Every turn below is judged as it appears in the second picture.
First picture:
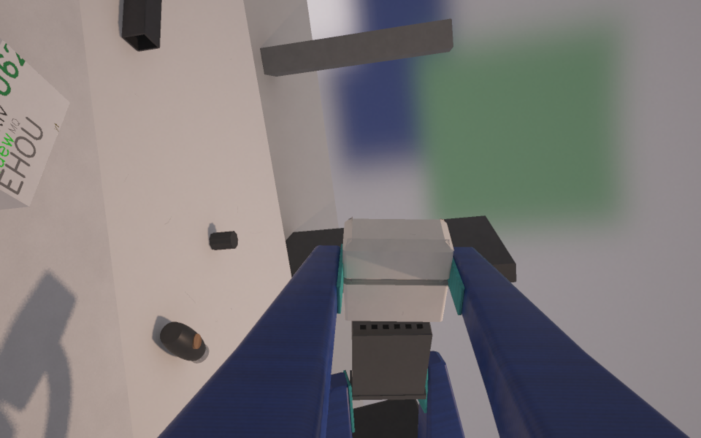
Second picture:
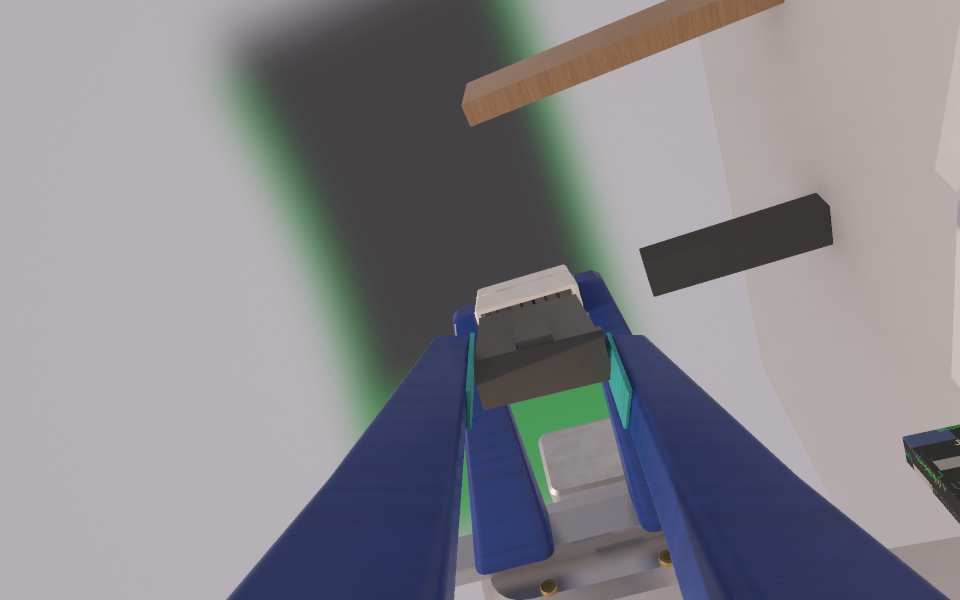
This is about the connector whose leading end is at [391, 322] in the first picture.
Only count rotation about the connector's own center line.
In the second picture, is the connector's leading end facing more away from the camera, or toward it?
Away
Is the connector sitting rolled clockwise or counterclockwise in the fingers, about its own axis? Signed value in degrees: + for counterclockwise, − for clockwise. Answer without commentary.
14
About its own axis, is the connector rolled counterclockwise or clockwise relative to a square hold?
Counterclockwise
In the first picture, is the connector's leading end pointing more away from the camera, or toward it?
Toward
